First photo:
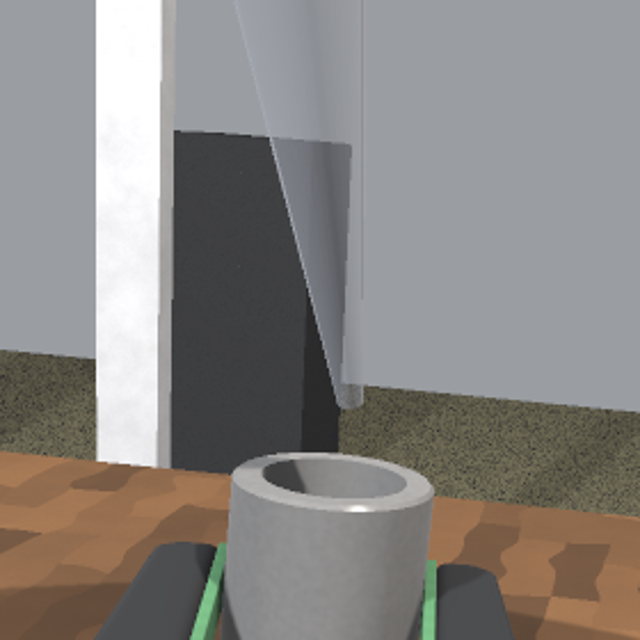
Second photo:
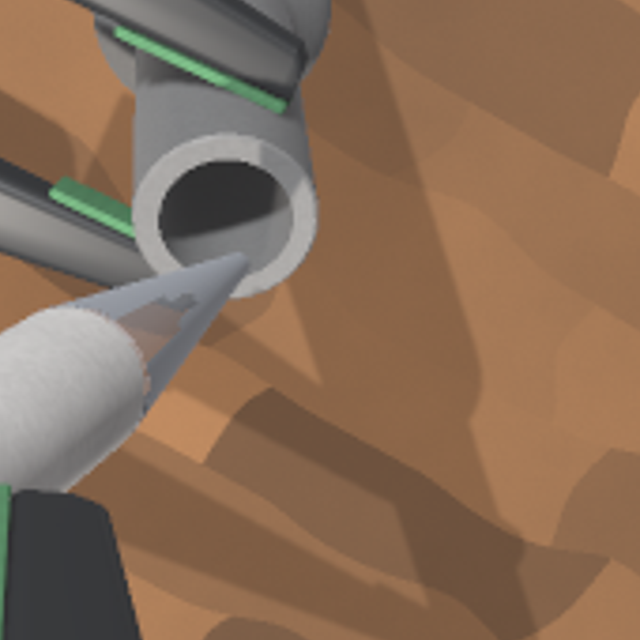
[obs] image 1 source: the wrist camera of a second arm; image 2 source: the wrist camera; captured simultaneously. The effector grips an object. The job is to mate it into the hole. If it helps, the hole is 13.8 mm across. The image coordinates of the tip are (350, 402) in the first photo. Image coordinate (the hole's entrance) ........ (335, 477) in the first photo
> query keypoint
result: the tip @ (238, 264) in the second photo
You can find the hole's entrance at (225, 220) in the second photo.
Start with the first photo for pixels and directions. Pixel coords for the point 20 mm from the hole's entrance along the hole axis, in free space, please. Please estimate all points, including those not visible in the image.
(354, 268)

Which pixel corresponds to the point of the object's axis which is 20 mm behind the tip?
(326, 210)

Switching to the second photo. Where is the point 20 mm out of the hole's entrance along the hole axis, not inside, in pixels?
(232, 320)

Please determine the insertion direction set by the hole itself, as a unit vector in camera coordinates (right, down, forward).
[-0.03, -0.48, 0.88]

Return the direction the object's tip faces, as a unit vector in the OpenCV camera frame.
[0.26, -0.18, 0.95]

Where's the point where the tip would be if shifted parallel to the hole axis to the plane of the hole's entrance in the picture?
(235, 230)

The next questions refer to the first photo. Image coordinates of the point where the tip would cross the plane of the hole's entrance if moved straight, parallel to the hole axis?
(343, 474)

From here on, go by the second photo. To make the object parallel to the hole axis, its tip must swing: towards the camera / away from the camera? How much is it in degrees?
19 degrees towards

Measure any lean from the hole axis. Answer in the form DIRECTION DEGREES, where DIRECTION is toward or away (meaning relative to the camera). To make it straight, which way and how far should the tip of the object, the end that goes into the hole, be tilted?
toward 19

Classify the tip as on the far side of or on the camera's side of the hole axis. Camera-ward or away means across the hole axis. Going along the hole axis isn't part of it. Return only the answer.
far side

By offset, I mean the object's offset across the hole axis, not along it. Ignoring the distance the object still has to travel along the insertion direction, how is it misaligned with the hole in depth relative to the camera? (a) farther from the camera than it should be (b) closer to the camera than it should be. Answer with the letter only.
a

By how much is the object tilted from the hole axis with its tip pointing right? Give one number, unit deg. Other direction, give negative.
+16

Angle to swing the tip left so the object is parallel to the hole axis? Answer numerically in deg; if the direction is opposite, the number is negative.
+16

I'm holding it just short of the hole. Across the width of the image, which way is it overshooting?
To the right.
